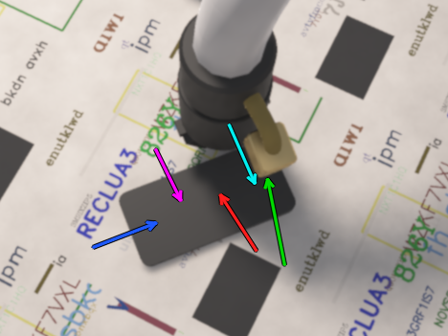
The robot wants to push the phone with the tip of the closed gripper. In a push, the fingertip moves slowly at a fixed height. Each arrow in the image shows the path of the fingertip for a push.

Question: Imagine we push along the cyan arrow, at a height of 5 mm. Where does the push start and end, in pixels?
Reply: From (229, 125) to (254, 183)

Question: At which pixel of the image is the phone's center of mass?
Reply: (207, 202)

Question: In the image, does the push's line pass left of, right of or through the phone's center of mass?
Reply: Right of it

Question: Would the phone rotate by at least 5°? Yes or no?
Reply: Yes
